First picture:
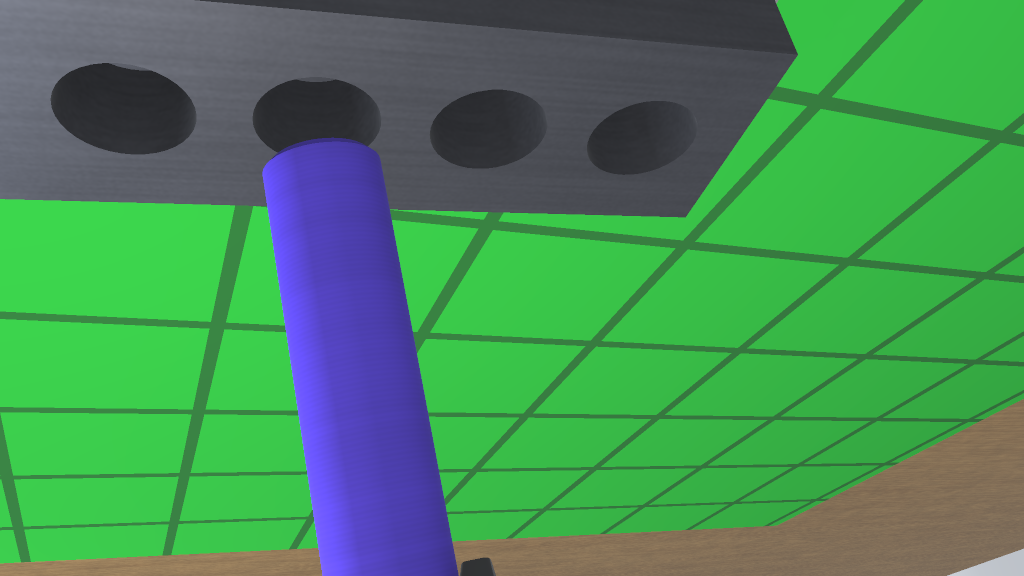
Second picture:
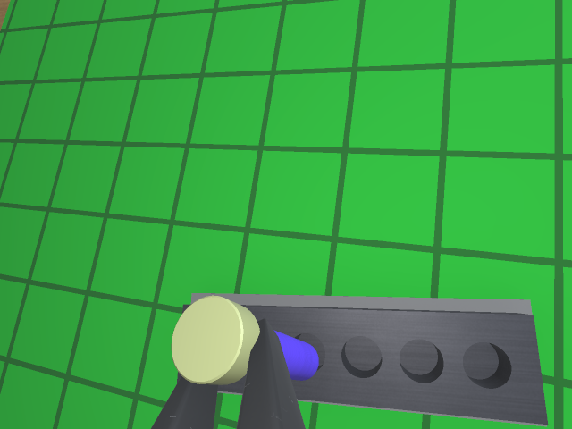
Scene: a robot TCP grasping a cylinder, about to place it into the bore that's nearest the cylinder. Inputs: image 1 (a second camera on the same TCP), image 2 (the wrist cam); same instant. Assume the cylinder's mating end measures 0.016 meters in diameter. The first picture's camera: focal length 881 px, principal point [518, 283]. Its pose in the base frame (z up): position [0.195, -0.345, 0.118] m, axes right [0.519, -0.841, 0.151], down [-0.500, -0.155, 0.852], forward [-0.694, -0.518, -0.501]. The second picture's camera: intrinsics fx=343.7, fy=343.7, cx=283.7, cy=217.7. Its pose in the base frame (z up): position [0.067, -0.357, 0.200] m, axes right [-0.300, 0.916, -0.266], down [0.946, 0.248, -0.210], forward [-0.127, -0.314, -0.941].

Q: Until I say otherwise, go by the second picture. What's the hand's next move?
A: Swing the cylinder's tail end 7.2° right and 13.6° toward the bottom of the picture, pivoting on its tip. Shift the cylinder 2.0 mm toward the top of the picture. Then slide it straight in.
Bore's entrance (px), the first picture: [318, 122]
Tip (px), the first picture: [321, 160]
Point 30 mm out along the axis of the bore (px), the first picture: [326, 301]
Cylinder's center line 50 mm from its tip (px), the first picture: [383, 530]
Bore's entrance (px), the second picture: [306, 353]
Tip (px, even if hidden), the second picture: [302, 361]
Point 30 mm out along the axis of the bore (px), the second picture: [290, 365]
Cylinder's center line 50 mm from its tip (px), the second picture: [252, 348]
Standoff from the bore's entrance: 8.8 mm
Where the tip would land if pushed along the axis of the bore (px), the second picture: [306, 357]
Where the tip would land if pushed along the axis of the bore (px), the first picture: [318, 112]
